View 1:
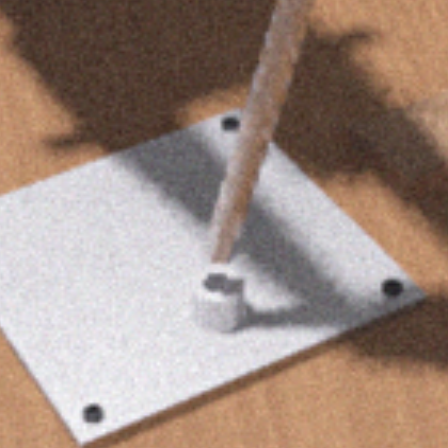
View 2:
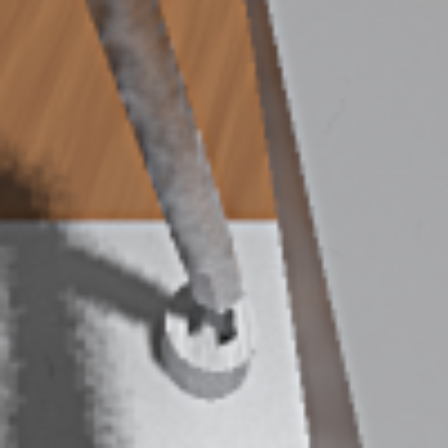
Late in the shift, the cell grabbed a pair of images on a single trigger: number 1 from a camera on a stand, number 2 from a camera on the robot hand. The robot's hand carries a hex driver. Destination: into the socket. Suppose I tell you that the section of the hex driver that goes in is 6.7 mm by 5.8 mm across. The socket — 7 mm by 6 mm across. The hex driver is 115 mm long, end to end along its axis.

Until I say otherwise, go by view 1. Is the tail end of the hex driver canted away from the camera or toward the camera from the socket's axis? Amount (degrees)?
away, 4.6°
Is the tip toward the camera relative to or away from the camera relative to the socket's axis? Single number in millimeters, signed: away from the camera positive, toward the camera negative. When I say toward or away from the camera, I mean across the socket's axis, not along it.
-0.7
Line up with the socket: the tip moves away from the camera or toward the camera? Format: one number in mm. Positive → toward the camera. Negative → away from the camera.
-0.7
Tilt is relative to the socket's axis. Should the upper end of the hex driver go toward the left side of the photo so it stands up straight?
Yes
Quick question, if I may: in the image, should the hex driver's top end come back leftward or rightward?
It should come back 14.5° leftward.
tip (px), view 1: (217, 257)
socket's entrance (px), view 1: (217, 282)
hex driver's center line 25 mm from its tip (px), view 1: (246, 161)
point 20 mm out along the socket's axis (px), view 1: (215, 212)
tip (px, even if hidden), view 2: (219, 288)
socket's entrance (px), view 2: (211, 323)
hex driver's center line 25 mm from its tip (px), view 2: (181, 175)
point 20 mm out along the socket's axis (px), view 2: (227, 247)
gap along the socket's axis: 8.1 mm
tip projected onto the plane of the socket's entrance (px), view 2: (212, 317)
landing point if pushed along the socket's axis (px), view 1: (217, 285)
